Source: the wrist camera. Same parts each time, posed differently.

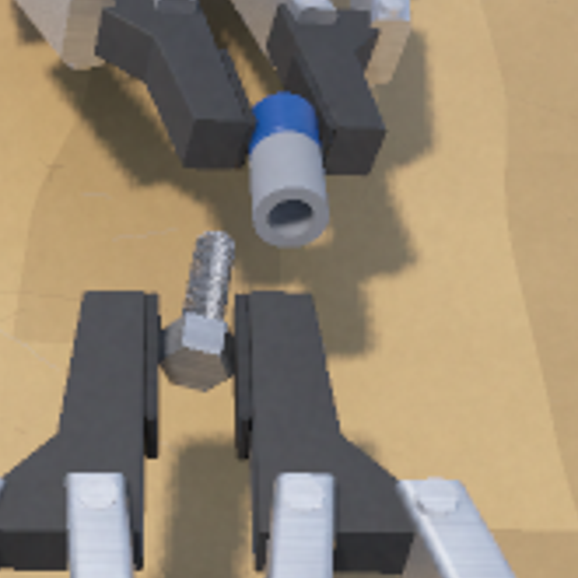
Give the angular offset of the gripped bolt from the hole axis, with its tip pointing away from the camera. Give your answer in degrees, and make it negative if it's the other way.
-3

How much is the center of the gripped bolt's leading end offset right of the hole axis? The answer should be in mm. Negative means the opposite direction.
-11
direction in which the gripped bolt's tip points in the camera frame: [0.16, -0.77, 0.61]

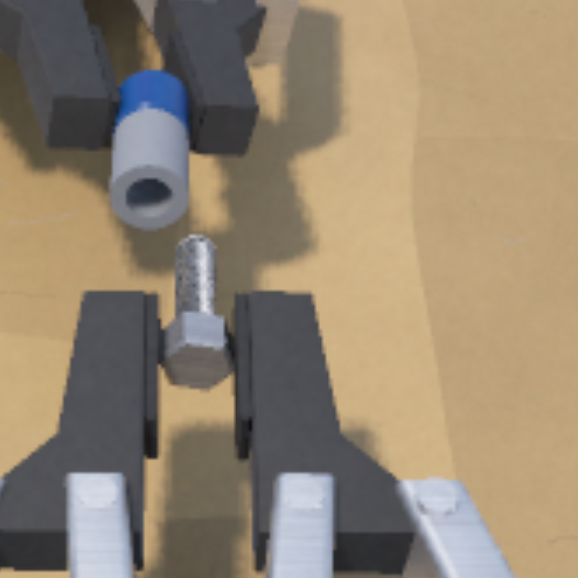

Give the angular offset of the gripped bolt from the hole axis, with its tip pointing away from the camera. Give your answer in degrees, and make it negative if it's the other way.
0

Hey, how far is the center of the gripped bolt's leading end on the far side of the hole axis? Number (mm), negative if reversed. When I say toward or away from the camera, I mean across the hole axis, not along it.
8

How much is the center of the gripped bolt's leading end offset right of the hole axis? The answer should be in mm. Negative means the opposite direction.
7
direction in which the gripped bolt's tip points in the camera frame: [0.03, -0.74, 0.68]

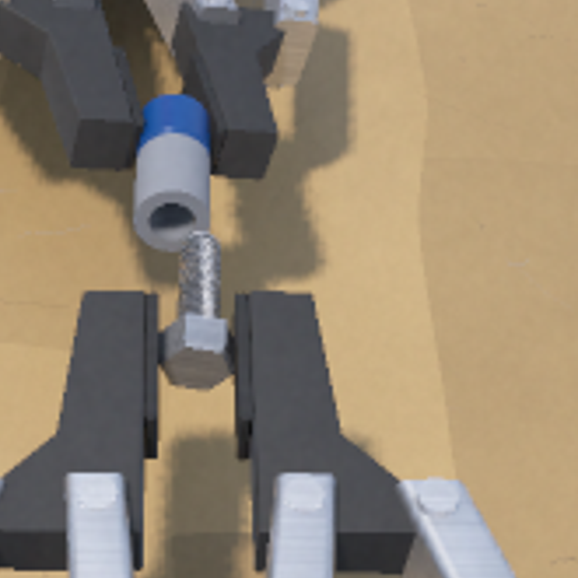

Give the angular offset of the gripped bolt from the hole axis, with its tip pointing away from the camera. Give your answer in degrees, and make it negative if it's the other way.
-3

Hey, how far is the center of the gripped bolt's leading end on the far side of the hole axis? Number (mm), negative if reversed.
2

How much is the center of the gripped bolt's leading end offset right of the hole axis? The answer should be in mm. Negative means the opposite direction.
4
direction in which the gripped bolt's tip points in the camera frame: [0.05, -0.77, 0.64]

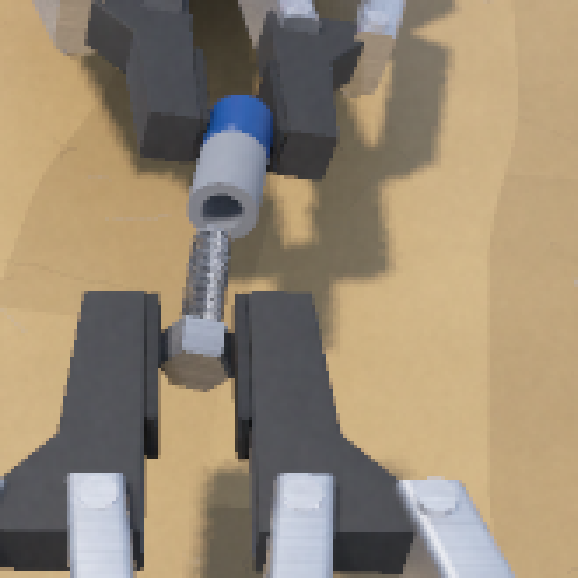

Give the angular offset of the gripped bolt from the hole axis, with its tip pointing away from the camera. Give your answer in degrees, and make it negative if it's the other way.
-7

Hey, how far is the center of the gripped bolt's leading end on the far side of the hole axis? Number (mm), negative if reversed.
-7
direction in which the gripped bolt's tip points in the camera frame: [0.13, -0.82, 0.56]

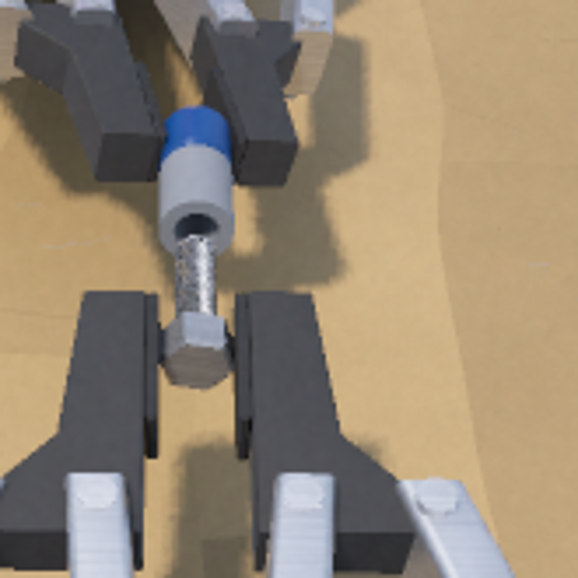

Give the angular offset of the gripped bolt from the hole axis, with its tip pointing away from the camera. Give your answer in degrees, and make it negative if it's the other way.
0

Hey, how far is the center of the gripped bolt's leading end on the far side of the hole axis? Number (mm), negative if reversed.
0

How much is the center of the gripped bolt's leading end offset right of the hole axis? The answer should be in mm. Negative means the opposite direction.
0
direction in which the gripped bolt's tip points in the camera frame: [0.03, -0.74, 0.68]

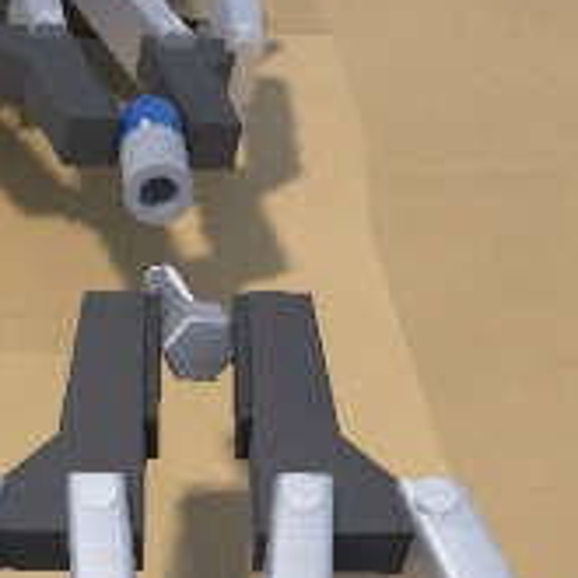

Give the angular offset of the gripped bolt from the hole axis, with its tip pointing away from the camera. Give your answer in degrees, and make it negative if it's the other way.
11

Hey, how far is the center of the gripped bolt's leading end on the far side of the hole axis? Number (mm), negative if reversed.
1

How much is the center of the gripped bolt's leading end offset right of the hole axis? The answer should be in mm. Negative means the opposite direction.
-1
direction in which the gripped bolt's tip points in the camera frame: [-0.20, -0.46, 0.86]

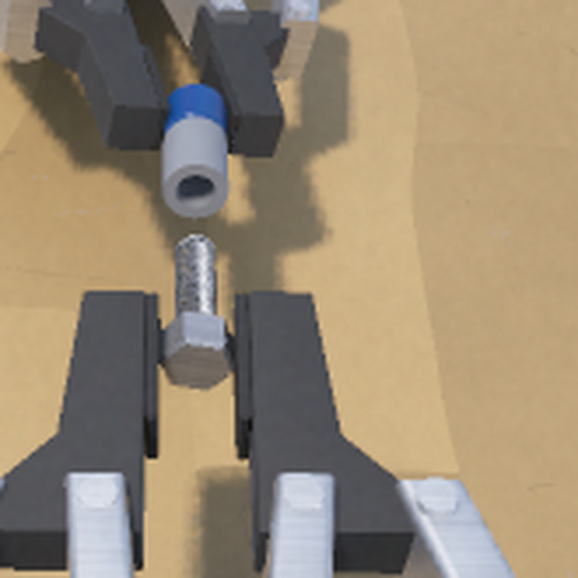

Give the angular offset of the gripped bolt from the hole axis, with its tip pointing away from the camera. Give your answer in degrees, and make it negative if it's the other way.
0

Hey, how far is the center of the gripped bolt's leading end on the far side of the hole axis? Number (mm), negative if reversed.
-12

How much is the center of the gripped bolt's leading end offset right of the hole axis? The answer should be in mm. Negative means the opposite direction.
0
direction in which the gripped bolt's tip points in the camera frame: [0.03, -0.74, 0.68]

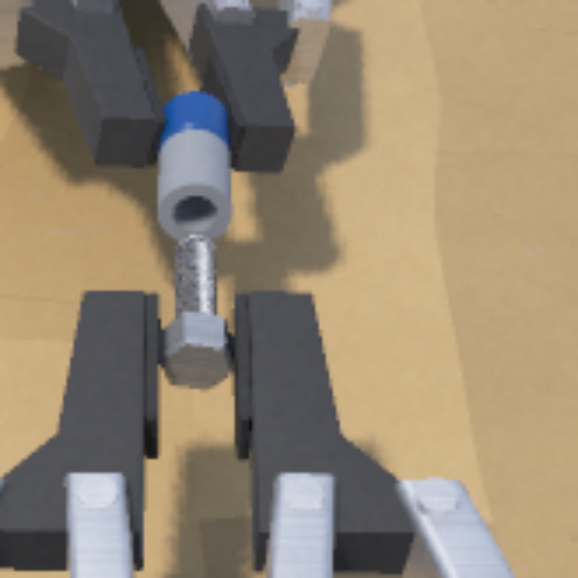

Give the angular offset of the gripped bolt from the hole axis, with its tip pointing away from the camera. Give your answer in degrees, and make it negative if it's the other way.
0

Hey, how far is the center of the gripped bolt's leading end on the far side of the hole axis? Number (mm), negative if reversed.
0

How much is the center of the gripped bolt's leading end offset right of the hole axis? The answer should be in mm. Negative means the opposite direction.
0
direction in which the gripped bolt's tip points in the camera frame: [0.03, -0.74, 0.68]
